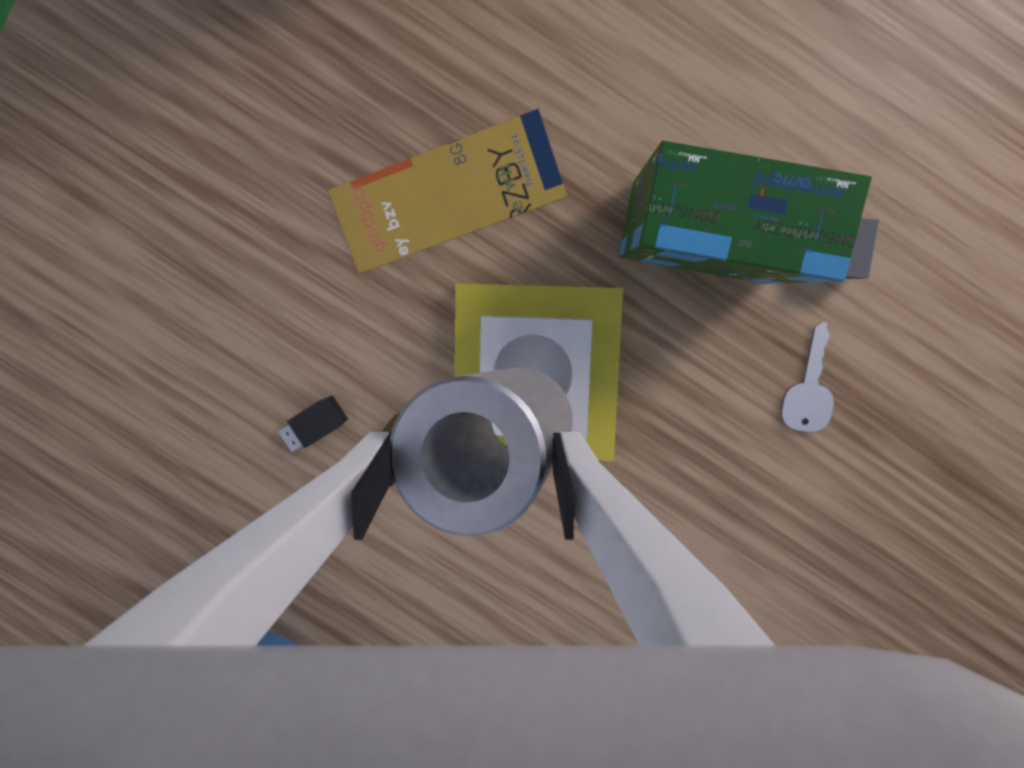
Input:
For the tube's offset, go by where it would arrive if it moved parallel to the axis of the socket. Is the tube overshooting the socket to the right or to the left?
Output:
left
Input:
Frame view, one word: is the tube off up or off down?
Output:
down
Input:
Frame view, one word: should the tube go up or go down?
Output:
up
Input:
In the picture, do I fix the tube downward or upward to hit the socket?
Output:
Fix it upward in the picture.
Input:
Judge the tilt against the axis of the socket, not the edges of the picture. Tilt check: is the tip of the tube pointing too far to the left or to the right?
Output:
right
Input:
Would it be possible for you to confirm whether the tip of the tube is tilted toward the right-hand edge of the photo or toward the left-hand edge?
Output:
It is tilted toward the right-hand edge.
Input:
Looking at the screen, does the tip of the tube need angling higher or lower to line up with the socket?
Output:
Higher
